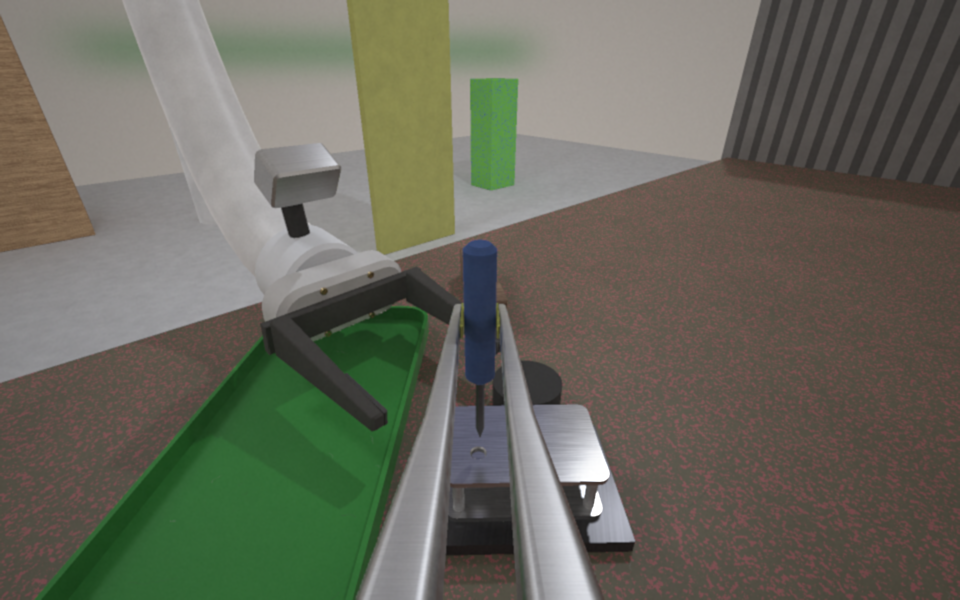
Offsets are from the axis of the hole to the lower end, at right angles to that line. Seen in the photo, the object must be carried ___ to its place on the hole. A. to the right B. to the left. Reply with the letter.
B
